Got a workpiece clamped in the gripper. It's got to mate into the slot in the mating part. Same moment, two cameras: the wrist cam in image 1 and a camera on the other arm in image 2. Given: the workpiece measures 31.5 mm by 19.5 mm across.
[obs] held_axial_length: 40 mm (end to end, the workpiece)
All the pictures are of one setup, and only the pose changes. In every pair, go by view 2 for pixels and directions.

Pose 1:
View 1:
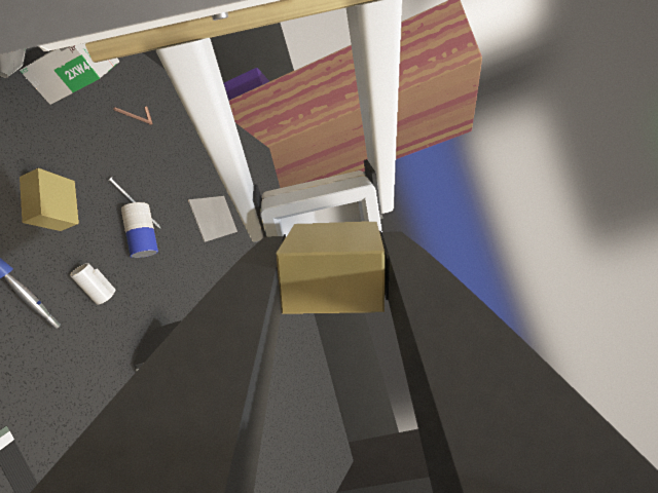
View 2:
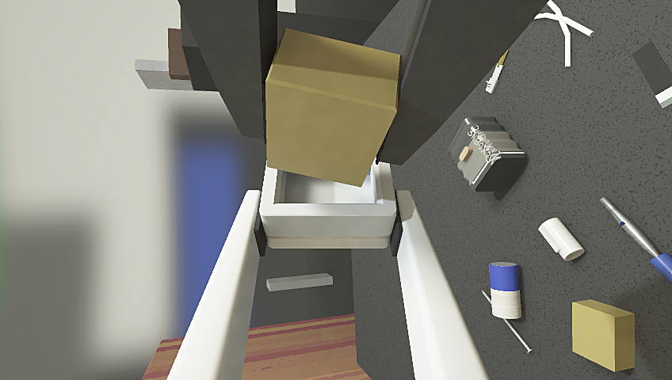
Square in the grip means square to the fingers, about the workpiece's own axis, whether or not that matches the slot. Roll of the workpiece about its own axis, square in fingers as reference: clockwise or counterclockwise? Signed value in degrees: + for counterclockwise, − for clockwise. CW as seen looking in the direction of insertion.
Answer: 0
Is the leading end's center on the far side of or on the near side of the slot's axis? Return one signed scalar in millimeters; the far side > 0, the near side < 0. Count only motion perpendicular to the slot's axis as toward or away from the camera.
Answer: 0.3
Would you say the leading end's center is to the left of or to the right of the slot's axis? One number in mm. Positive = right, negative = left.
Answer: -3.1
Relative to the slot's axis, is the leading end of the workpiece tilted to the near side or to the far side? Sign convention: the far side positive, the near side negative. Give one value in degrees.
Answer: 11
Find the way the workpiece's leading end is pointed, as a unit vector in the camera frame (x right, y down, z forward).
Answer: [-0.14, 0.47, 0.87]

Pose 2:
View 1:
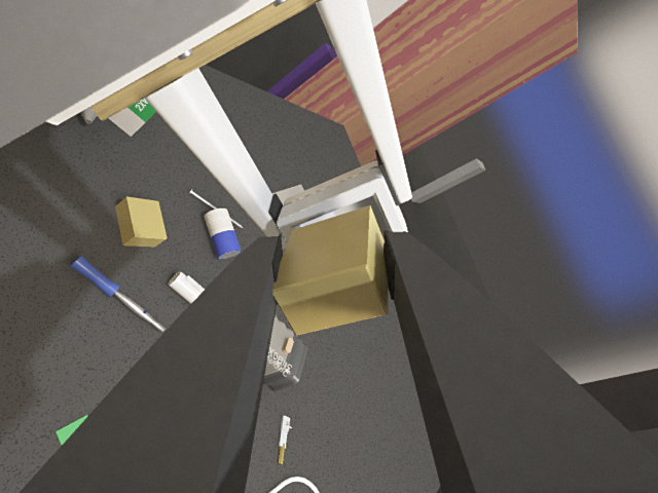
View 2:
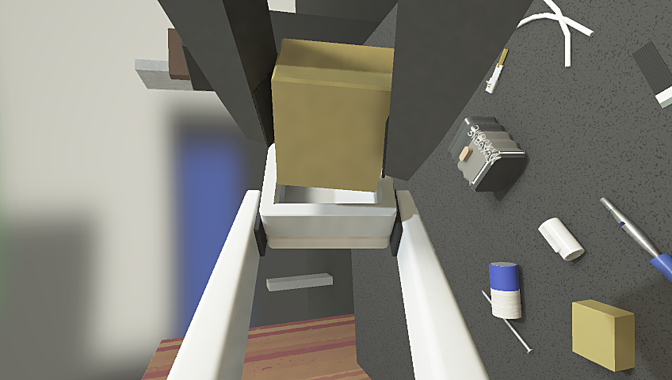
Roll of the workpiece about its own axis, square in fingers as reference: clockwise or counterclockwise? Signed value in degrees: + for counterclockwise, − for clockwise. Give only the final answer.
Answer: 20
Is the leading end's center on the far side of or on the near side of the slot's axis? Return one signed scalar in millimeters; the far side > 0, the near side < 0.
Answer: -4.2
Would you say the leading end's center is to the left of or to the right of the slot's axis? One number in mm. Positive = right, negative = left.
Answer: -0.2
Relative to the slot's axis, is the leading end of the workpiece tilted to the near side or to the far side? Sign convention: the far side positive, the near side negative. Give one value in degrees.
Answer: -1
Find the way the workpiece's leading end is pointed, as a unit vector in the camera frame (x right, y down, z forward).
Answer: [-0.07, 0.64, 0.77]

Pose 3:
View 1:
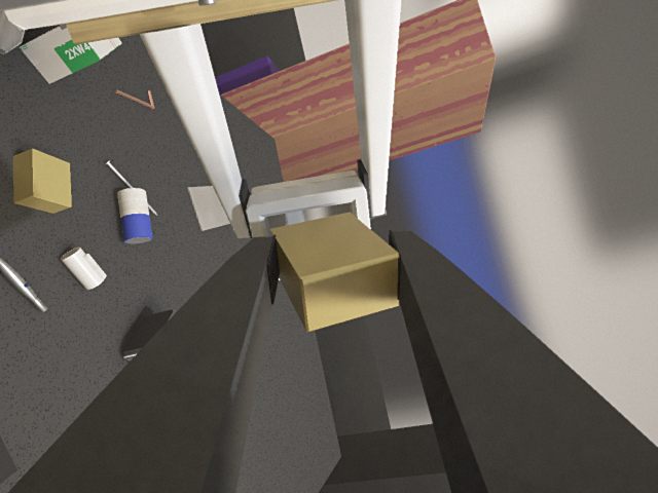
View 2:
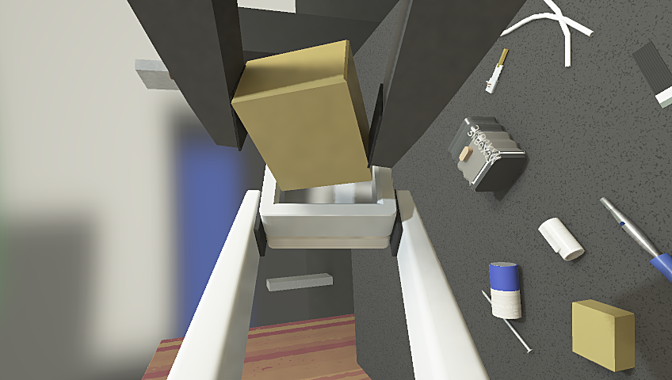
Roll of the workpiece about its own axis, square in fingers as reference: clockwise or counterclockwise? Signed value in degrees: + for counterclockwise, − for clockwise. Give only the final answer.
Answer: 2
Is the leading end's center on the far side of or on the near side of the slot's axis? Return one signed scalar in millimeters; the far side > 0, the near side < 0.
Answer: -0.2
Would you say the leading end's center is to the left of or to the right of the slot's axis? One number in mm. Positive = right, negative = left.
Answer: 0.0
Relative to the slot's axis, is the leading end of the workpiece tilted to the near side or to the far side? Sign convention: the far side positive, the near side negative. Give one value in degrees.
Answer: -1
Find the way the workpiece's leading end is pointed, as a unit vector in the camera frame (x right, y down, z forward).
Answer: [0.26, 0.62, 0.74]
